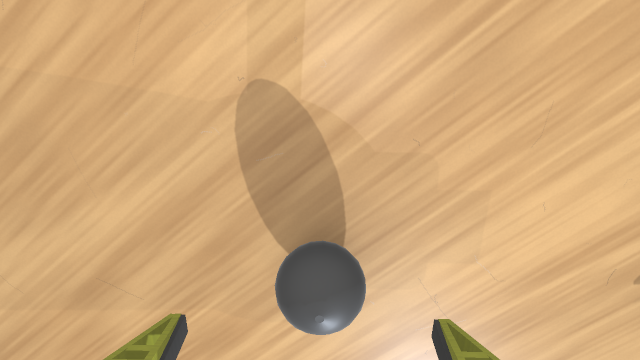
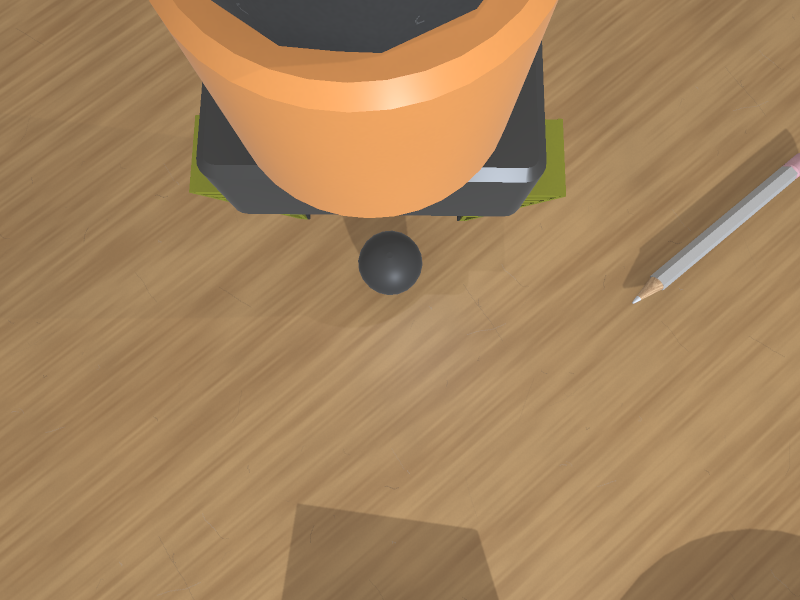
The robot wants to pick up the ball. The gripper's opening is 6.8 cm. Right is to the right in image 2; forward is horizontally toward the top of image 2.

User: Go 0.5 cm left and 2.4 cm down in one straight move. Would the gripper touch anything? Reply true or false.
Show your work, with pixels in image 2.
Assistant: Path of the gripper's tip: [383, 213] to [376, 229]
Height above the table: 5.3 cm to 2.9 cm
Nothing is in the way.
Answer: false
